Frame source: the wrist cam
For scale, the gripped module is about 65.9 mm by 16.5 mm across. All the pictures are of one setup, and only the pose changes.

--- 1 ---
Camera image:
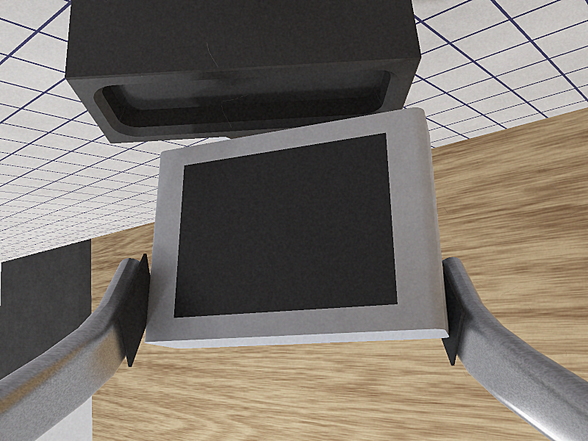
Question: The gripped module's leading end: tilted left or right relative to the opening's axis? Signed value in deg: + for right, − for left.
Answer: 4
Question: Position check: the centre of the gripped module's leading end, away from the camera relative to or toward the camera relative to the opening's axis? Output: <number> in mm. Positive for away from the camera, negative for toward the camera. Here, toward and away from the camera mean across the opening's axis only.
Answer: -0.3
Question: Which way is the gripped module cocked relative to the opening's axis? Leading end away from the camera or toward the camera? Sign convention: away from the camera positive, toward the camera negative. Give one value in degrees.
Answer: -1
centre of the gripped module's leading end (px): [290, 145]
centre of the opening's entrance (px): [250, 106]
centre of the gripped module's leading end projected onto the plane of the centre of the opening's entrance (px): [287, 103]
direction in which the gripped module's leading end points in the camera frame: [0.00, -0.95, 0.32]

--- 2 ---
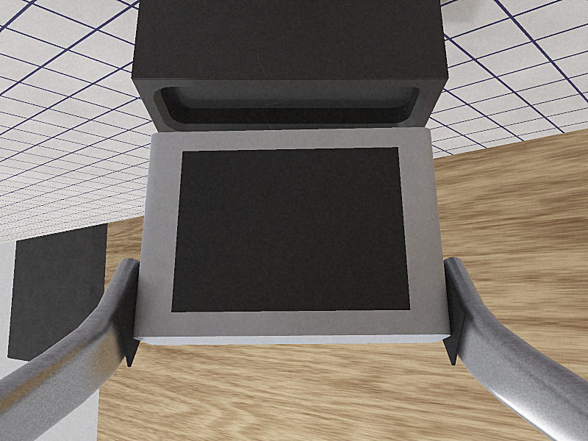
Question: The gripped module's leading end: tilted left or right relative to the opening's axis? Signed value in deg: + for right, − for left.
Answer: 0
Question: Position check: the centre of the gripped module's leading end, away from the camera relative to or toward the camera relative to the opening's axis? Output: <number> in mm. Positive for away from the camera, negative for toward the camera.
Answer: -13.6
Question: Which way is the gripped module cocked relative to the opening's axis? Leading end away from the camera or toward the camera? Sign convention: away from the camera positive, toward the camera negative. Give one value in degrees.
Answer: 0
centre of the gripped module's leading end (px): [291, 145]
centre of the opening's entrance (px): [290, 111]
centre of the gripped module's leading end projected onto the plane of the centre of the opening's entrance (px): [290, 83]
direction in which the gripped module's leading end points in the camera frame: [0.00, -0.95, 0.32]

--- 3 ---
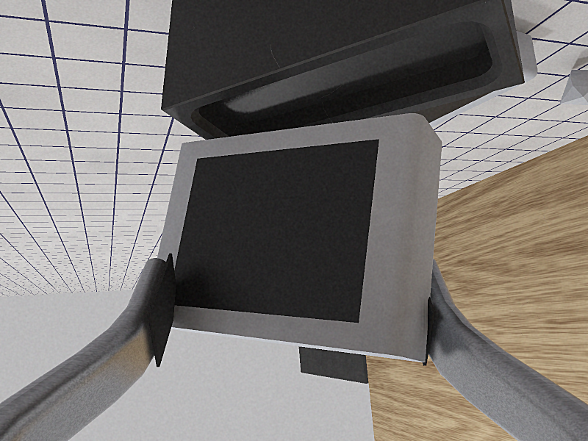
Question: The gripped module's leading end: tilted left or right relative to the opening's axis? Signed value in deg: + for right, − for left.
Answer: 8
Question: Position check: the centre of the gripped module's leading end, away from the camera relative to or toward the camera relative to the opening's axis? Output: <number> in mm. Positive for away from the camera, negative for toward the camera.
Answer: 5.2
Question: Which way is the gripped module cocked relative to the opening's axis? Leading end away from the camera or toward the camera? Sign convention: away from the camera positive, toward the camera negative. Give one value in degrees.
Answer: -4
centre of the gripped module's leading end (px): [299, 144]
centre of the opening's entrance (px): [334, 97]
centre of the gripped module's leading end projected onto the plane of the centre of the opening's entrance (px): [299, 110]
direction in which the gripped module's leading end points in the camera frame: [0.14, -0.96, 0.26]

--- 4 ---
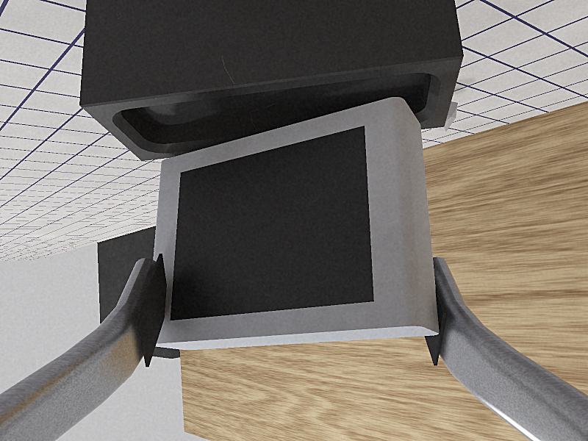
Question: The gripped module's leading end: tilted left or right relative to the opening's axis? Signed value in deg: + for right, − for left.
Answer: 3
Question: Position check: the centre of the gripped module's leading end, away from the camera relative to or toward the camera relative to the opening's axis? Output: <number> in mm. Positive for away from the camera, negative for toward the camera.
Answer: 7.9
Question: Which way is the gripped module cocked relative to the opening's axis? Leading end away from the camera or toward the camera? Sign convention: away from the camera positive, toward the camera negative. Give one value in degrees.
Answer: 2
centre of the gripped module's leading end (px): [282, 145]
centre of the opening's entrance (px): [276, 118]
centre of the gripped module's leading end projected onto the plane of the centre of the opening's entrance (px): [281, 132]
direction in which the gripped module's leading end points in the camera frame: [0.00, -0.95, 0.32]

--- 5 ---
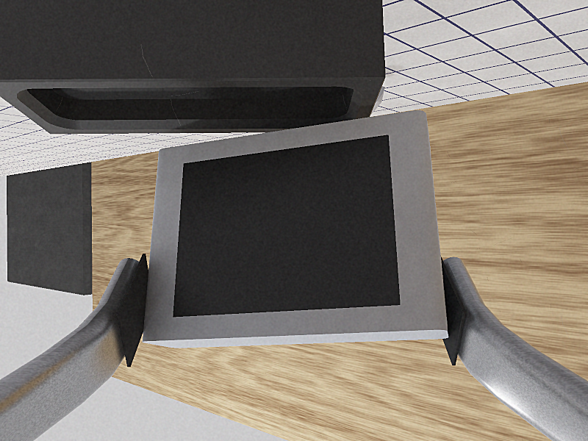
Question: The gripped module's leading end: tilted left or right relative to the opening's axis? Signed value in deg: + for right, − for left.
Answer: 1
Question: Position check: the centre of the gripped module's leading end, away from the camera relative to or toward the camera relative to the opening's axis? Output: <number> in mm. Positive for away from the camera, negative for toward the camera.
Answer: 9.1
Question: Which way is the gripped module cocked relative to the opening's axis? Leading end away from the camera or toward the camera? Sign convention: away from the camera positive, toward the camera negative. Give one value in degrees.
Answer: 9
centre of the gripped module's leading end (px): [290, 145]
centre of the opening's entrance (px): [196, 110]
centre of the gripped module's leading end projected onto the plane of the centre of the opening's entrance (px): [290, 126]
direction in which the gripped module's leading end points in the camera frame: [0.00, -0.95, 0.32]

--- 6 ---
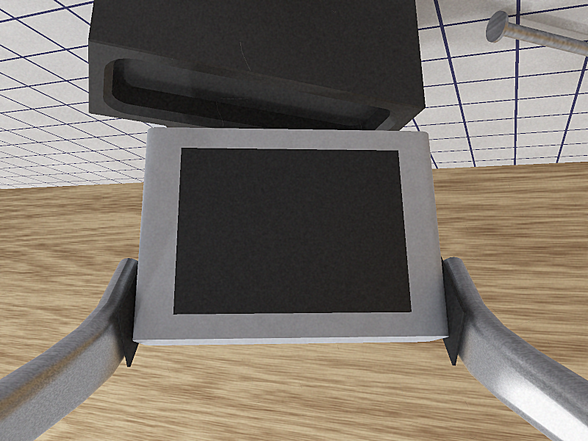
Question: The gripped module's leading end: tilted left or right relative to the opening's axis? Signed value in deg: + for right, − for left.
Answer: -1
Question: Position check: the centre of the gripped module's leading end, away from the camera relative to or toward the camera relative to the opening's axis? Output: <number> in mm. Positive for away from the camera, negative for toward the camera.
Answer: -3.2
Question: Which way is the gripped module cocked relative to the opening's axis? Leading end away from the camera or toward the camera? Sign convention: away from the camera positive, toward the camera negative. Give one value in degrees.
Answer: -2
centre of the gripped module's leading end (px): [288, 144]
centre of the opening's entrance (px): [256, 111]
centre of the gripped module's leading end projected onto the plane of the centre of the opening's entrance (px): [288, 105]
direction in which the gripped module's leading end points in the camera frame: [-0.02, -0.96, 0.29]

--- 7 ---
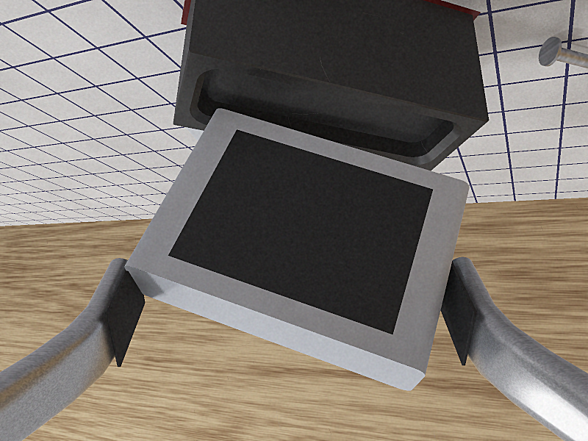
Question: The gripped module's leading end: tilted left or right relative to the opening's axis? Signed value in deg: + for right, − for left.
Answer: 18
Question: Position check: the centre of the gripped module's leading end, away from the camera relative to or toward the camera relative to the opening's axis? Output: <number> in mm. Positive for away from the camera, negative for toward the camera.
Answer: -3.3
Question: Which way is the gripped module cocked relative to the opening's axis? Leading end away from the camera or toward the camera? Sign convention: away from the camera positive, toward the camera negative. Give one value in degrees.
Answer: 8
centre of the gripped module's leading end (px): [335, 163]
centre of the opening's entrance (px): [328, 123]
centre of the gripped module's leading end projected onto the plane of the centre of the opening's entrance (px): [334, 116]
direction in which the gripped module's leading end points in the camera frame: [0.34, -0.81, 0.48]

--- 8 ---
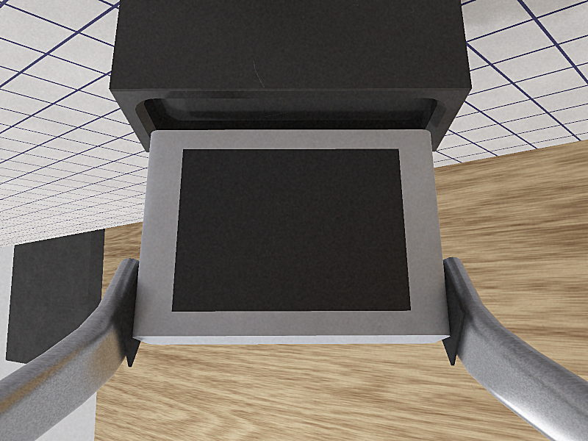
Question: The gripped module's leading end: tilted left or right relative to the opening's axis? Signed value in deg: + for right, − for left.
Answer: 0
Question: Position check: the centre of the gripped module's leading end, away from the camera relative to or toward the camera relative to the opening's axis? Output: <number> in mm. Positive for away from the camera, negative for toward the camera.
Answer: 0.0
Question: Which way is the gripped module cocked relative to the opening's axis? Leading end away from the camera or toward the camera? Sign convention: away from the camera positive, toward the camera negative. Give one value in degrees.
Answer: 0
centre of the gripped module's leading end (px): [291, 145]
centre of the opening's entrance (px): [290, 124]
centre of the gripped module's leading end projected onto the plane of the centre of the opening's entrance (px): [290, 124]
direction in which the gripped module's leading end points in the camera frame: [0.00, -0.95, 0.32]
